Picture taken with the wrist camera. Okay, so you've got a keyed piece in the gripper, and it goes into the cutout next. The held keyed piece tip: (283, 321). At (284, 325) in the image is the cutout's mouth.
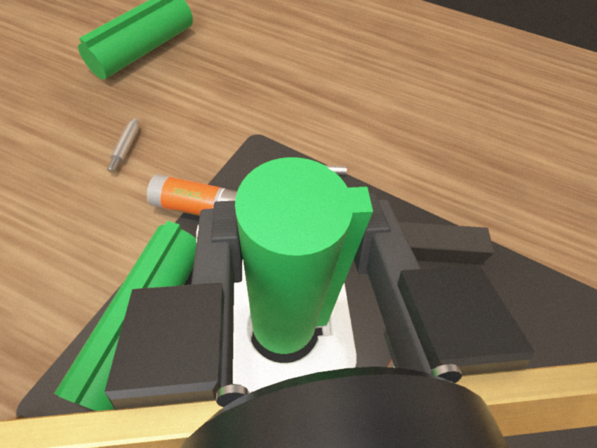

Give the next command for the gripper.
Shift the keyed piece 1.6 mm toward the viewer. Then slide it straight in.
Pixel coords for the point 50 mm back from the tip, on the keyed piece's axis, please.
(287, 277)
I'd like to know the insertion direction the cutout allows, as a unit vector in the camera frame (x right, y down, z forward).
[-0.06, 0.52, 0.85]
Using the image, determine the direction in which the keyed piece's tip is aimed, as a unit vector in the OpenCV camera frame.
[-0.06, 0.52, 0.85]
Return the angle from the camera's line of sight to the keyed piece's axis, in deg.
17°
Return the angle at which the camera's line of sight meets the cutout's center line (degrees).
17°
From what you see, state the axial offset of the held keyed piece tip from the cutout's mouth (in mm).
1.6 mm
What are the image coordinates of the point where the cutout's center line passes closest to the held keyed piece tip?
(284, 324)
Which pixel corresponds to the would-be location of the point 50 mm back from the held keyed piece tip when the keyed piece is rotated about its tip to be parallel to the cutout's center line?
(287, 277)
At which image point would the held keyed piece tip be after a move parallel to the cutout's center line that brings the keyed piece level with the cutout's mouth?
(283, 322)
